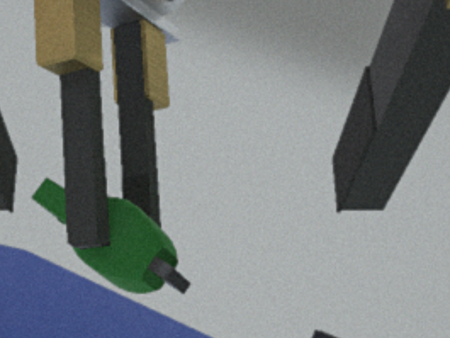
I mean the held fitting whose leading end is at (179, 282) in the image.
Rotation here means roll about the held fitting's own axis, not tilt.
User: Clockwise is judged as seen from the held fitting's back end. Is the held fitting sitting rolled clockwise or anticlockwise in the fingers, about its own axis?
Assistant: Anticlockwise

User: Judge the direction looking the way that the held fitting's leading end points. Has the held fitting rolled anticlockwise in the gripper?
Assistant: Yes

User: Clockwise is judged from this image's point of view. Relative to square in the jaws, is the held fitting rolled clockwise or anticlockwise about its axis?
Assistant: Clockwise

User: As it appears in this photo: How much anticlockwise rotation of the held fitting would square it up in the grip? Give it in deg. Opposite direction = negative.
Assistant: 15
